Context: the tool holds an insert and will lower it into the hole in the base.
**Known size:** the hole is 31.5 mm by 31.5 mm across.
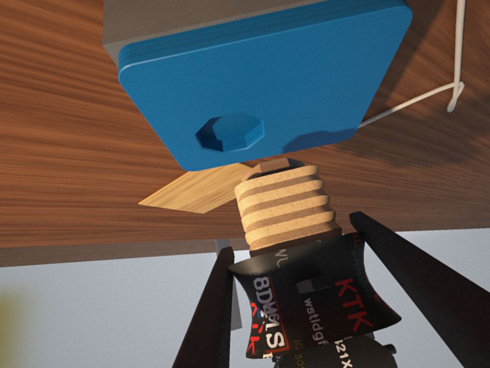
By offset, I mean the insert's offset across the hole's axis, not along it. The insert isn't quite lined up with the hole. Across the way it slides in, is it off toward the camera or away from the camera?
away
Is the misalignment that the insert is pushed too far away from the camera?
Yes
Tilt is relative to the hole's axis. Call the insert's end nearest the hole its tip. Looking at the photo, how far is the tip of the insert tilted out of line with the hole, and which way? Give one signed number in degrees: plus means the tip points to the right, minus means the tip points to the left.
-3°
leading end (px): (271, 173)
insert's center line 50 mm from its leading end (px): (303, 281)
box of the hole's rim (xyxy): [197, 114, 263, 152]
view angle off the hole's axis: 57°
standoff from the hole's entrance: 21.3 mm
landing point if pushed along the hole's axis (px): (262, 135)
